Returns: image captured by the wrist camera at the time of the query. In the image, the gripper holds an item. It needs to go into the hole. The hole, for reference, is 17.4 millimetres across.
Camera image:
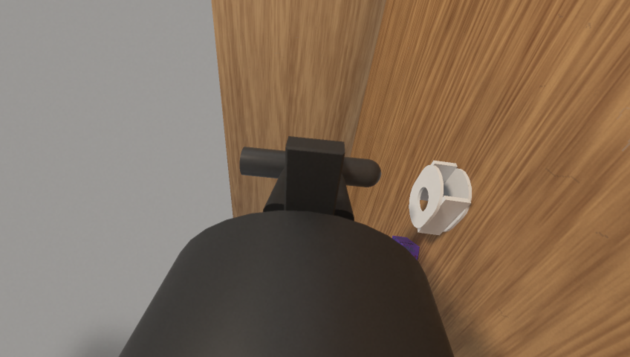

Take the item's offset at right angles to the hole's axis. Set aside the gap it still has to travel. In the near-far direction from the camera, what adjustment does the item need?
Move it farther from the camera.
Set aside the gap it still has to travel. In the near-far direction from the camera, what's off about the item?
It's too near the camera.
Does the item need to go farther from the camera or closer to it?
Farther from the camera, by 24 mm.
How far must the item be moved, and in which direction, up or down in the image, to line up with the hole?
12 mm down
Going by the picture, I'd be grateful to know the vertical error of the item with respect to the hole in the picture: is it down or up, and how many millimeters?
Up, 12 mm
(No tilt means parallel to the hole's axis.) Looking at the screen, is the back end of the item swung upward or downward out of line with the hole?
downward
